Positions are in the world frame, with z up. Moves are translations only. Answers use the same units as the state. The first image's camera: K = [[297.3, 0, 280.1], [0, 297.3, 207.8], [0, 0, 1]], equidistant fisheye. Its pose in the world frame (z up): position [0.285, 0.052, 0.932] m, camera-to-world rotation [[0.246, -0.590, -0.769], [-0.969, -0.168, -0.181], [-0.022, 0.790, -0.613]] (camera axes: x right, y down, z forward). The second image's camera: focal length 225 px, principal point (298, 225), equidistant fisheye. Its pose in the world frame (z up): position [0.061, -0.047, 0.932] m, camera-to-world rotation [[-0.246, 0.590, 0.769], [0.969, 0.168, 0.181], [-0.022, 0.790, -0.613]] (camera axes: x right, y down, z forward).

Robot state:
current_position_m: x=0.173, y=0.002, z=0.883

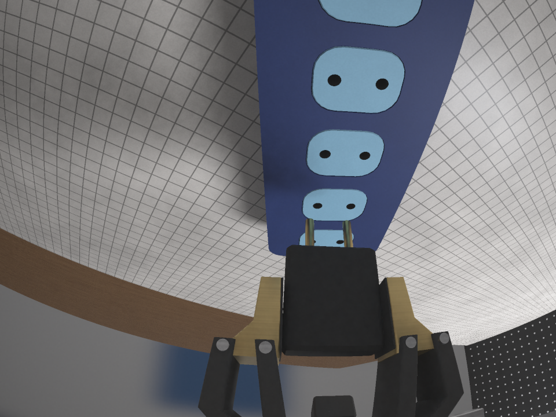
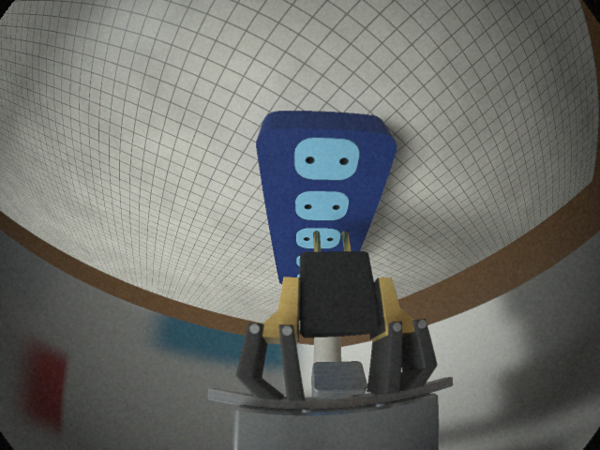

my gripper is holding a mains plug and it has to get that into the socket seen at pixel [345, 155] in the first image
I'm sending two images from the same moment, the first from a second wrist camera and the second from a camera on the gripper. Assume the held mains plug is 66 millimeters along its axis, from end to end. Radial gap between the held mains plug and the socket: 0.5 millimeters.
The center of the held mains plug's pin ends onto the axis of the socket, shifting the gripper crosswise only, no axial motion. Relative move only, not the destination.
x=0.031, y=0.002, z=0.000
